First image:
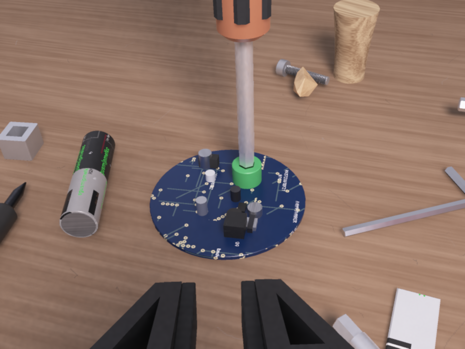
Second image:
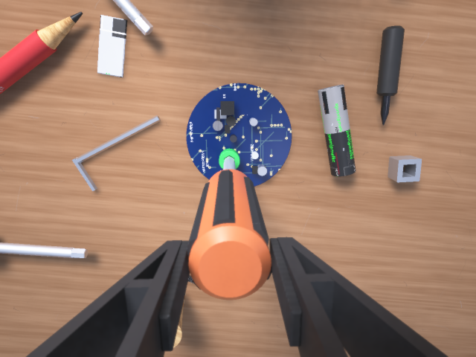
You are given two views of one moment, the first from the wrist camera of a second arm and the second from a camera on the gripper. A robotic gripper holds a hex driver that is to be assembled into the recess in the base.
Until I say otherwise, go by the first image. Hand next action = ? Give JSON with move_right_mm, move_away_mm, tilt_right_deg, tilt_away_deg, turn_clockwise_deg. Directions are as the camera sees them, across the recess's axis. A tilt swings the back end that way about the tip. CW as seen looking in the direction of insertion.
{"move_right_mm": -0.1, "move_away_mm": 0.1, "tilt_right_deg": 0, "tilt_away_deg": 0, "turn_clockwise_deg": 0}
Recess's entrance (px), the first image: [246, 163]
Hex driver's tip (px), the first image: [246, 163]
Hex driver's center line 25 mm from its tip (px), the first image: [245, 124]
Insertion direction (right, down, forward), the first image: [0.04, 0.76, 0.65]
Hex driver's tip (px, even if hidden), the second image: [229, 161]
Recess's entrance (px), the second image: [229, 161]
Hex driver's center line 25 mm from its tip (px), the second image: [229, 168]
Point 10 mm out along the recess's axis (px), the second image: [229, 164]
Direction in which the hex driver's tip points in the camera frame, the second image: [-0.03, -0.25, 0.97]
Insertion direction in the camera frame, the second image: [-0.03, -0.25, 0.97]
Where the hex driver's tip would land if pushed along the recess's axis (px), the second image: [229, 161]
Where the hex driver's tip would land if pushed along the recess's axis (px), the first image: [246, 163]
